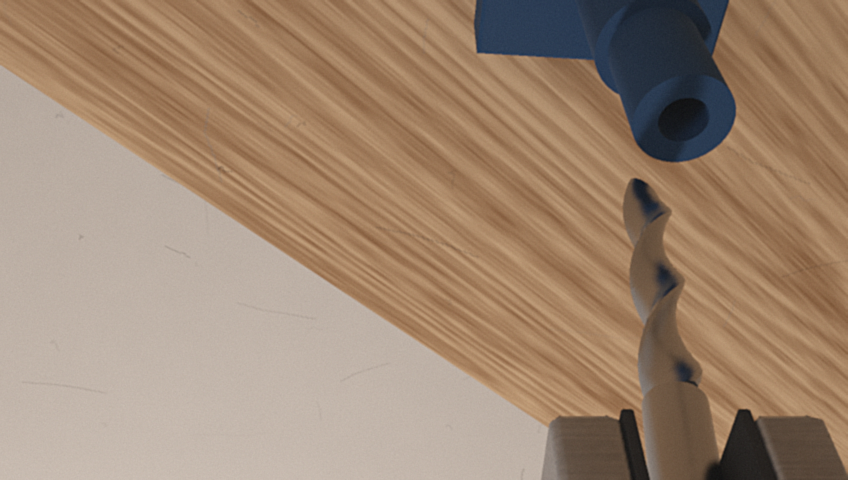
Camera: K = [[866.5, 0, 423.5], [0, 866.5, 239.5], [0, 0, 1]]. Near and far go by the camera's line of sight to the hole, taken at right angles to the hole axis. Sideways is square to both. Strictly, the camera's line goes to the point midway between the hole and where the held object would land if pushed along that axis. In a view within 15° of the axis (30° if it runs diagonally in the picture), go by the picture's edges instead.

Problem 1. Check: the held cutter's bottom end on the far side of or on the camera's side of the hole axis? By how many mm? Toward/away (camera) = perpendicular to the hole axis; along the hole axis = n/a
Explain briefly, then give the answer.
Leading end at (644, 194), hole at (683, 120)
Gap along the axis ≈ 2.7 mm
Pushed straight in, it lands at (641, 183)
Its miss has a component of 44.6 px away from the camera
Scale that way ≈ 5.67 px/mm
Offset = 44.6 / 5.67 = 7.9 mm
So: Far side, 7.9 mm
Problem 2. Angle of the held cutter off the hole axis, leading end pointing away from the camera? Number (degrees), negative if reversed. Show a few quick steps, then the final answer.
If it were straight, the held cutter would be seen about 39° from end-on
It's seen about 29° from end-on
Its tail end leans 39 - 29 = 10° towards the camera, so its leading end points away from the camera
So: 10
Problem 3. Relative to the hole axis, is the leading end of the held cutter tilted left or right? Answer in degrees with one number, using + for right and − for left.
4
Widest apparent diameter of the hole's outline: 54 px
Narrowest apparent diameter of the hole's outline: 41 px
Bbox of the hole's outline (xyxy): [658, 97, 709, 141]
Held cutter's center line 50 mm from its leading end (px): (681, 451)
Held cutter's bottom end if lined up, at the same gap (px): (688, 130)
